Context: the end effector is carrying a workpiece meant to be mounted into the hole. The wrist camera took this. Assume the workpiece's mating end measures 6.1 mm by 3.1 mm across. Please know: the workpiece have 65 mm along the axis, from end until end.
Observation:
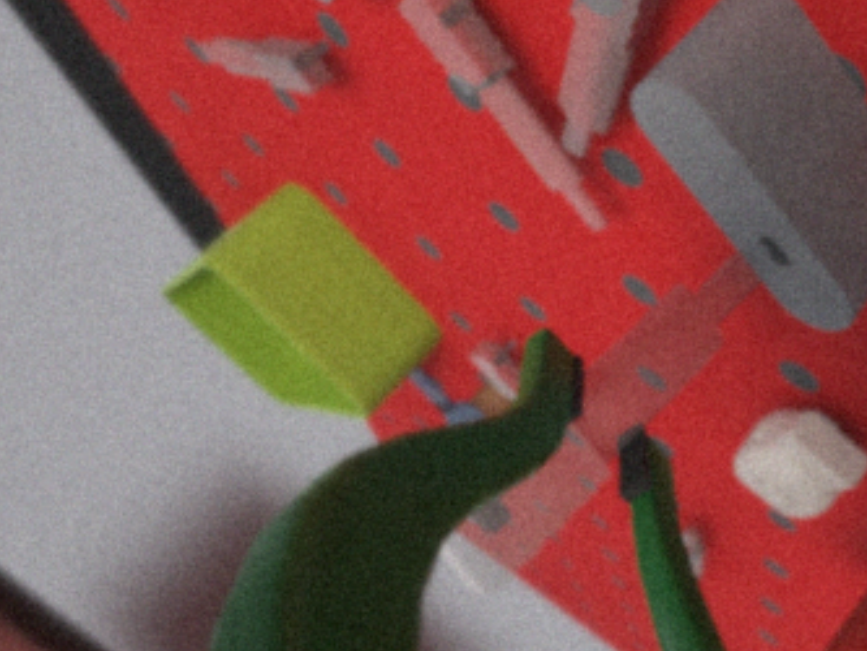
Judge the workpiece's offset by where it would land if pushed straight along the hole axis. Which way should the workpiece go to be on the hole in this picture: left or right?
right
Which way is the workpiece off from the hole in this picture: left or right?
left
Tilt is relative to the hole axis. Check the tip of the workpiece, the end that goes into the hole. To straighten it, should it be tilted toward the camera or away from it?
Toward the camera
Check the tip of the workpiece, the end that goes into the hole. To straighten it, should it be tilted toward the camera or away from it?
Toward the camera
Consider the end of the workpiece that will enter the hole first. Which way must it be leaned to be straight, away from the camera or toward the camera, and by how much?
Toward the camera, 3°
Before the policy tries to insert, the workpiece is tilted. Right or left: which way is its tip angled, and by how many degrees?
Right, 6 degrees
